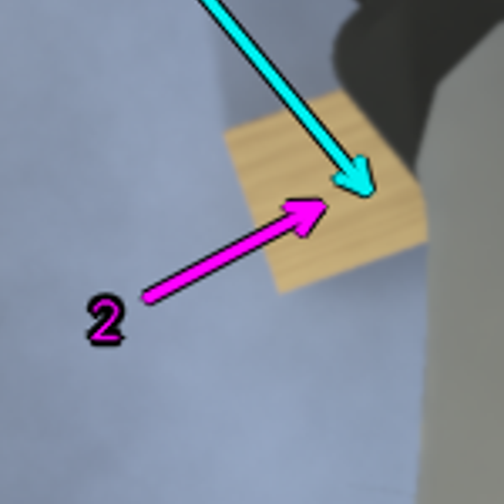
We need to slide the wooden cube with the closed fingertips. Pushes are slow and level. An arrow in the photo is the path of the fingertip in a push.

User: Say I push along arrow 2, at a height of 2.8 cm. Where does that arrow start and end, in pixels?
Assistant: From [148, 297] to [318, 206]

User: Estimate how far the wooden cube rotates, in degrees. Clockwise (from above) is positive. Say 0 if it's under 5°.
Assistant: -19
